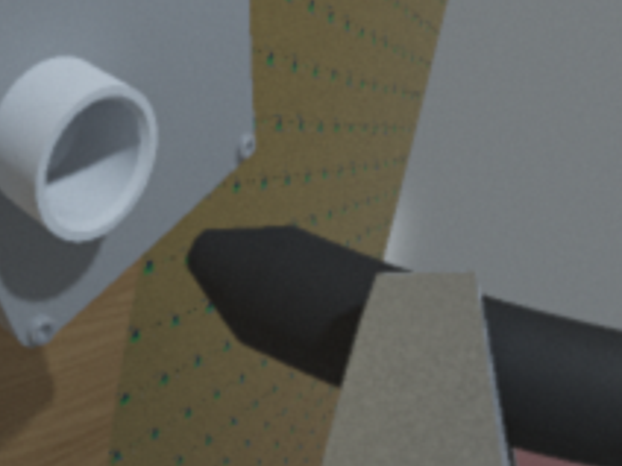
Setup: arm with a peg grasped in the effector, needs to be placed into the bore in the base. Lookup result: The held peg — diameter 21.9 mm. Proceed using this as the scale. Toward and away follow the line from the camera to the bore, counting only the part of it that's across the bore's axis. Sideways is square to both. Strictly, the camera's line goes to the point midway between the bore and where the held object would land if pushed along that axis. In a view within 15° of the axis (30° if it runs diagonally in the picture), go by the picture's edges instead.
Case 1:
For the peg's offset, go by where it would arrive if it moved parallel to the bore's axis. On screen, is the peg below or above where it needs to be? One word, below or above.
below
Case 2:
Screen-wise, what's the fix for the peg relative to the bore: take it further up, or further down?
Take it further up on the screen.
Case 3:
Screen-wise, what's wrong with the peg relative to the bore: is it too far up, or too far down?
It's too far down on the screen.
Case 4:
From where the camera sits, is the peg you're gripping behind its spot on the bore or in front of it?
Behind
